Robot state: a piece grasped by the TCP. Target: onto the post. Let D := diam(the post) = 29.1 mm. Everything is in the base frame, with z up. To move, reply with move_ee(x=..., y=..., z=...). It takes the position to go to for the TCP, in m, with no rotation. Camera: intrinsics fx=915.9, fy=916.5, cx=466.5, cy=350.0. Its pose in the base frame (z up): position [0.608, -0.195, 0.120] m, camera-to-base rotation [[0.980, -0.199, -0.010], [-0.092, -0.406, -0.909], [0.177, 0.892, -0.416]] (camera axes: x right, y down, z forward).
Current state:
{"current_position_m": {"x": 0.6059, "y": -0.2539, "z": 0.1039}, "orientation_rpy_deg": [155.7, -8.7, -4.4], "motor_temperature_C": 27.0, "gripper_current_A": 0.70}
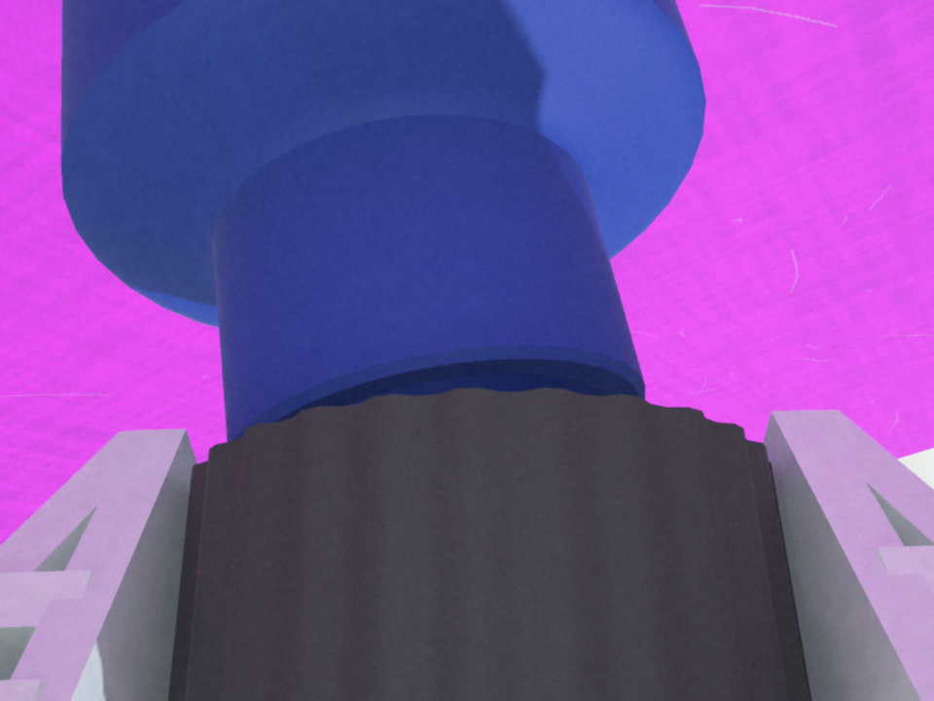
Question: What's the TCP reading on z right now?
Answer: 0.1039 m
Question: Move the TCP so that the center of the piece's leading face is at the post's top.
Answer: move_ee(x=0.6039, y=-0.2576, z=0.0991)
